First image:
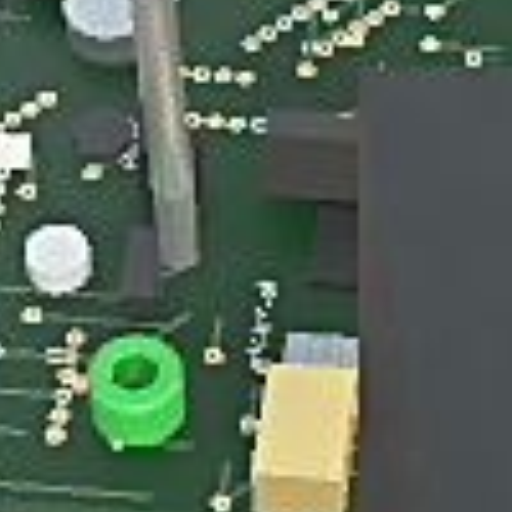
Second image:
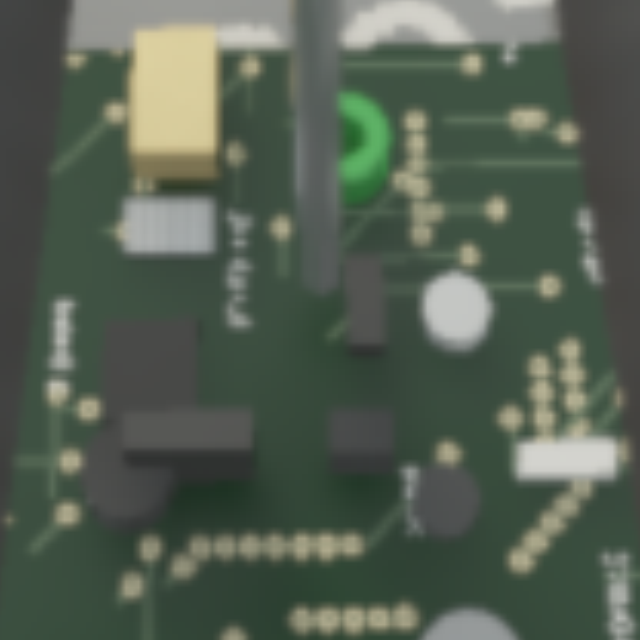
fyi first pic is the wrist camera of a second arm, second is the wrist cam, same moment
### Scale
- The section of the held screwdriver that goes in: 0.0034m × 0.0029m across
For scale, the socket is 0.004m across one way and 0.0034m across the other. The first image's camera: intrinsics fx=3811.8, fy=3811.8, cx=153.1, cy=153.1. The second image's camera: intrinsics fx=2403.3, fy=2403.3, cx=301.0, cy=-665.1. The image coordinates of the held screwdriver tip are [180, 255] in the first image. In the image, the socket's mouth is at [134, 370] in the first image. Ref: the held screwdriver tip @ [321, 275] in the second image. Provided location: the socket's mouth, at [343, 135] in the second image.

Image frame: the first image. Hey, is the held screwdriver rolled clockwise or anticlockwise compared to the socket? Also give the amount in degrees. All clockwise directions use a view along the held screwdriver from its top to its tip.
Unclear from this view: somewhere between 21° clockwise and 14° anticlockwise. I'd look again from closer, or from another side.

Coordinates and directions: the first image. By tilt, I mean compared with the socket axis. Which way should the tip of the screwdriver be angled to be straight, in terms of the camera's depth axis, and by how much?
Toward the camera, 3°

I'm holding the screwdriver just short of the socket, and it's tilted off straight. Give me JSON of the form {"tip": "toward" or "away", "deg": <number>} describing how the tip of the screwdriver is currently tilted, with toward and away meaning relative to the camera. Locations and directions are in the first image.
{"tip": "away", "deg": 3}

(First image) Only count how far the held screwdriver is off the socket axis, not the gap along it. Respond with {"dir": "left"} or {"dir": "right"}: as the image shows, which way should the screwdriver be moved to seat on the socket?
{"dir": "left"}

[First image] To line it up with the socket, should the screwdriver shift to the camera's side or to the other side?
the camera's side

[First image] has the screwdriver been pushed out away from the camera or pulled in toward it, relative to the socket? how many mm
pushed out away from the camera, 10.7 mm
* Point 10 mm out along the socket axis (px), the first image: [124, 294]
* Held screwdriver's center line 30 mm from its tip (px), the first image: [154, 23]
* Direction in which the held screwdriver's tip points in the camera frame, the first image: [0.07, 0.59, 0.80]
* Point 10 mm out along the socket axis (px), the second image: [344, 82]
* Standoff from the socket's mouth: 0.2 mm
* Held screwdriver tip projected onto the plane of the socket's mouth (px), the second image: [321, 276]
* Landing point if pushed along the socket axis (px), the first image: [181, 257]
